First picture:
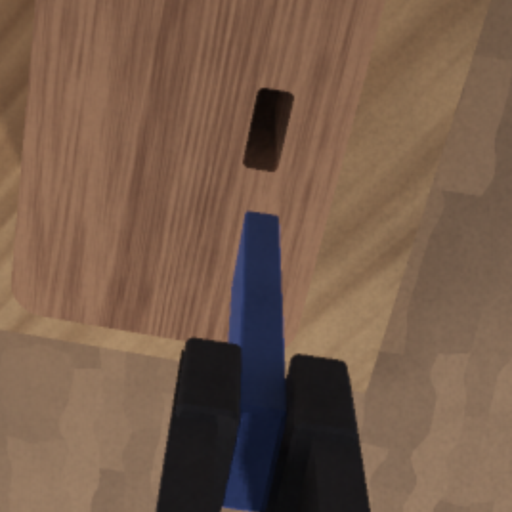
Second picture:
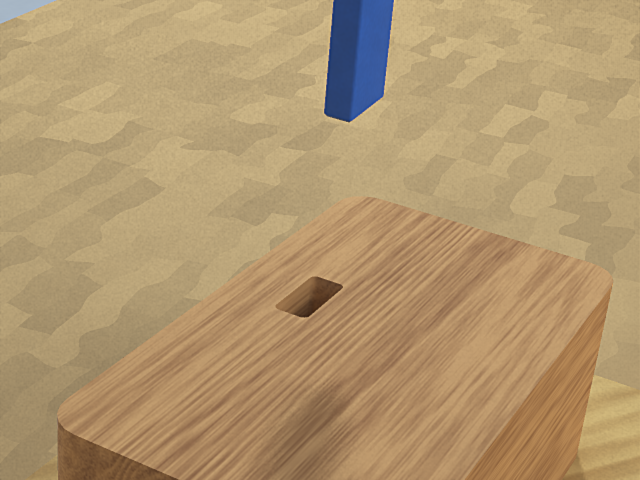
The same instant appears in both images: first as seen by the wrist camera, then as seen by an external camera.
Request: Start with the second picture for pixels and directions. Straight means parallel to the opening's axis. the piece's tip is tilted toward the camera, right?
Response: no

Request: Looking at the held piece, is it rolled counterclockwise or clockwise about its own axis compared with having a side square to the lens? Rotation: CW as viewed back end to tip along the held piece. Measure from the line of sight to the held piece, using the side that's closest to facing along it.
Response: clockwise

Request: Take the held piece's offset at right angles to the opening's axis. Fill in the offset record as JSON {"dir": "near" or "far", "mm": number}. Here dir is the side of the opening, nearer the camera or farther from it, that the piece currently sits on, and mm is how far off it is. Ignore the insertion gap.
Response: {"dir": "far", "mm": 9.1}

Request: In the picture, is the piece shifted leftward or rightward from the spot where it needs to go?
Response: It's shifted rightward.

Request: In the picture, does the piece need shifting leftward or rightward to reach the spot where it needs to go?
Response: It needs shifting leftward.
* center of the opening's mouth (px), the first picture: (267, 130)
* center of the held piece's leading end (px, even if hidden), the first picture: (254, 251)
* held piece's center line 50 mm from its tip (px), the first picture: (252, 381)
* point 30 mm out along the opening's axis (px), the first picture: (270, 183)
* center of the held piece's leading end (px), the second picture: (353, 107)
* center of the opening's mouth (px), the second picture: (309, 296)
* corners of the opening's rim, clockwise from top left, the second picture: (272, 307), (313, 275), (345, 285), (306, 319)
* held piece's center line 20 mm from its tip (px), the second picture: (363, 5)
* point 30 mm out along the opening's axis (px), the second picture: (322, 154)
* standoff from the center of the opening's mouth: 36.2 mm
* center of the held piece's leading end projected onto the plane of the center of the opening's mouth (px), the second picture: (337, 276)
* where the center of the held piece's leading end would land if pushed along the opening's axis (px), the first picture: (254, 181)

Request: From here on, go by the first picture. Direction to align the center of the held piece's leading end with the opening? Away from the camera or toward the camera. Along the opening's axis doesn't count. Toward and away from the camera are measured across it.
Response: toward

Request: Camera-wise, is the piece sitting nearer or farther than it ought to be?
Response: farther

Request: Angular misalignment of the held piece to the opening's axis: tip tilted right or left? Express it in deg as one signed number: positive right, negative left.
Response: +0.4
